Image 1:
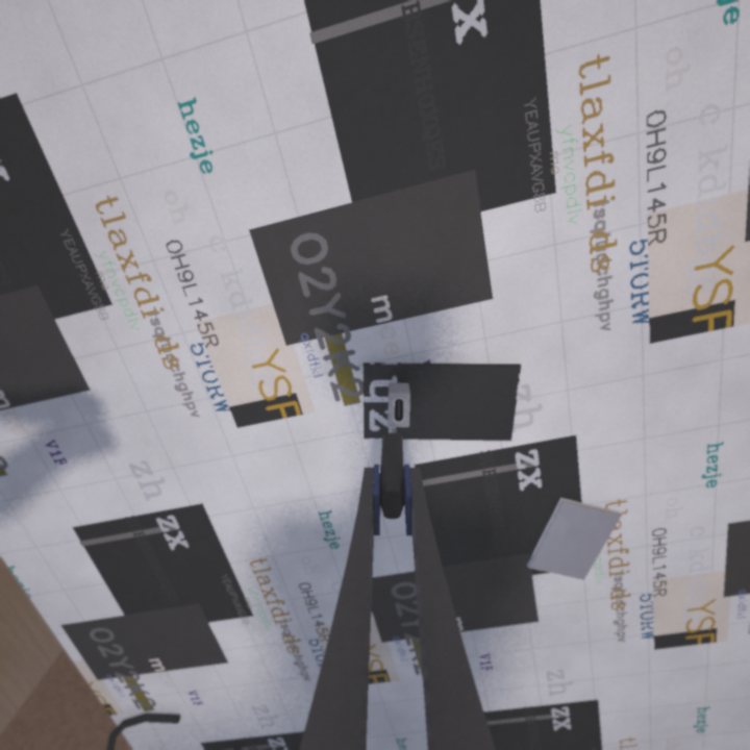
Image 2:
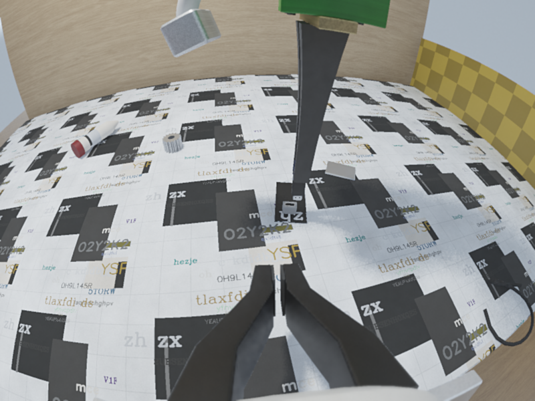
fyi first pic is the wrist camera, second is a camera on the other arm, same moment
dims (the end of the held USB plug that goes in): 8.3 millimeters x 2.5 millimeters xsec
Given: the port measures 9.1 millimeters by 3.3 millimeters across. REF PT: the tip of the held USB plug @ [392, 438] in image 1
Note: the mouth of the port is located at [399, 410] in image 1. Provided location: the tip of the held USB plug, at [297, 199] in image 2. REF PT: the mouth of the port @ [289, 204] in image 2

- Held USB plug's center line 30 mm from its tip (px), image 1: [392, 489]
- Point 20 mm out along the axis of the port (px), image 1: [400, 437]
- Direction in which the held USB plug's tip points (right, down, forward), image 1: [0.06, -0.33, 0.94]
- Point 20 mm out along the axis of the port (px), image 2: [291, 188]
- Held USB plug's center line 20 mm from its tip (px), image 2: [299, 183]
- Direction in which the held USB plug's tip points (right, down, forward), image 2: [0.01, 0.70, 0.72]
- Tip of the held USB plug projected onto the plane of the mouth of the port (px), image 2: [296, 206]
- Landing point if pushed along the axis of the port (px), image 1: [392, 425]
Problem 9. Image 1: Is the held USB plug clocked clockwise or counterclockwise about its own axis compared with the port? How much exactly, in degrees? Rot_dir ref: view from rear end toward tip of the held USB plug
Counterclockwise, 2°
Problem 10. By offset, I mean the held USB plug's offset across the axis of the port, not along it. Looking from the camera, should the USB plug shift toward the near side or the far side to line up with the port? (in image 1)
Near side
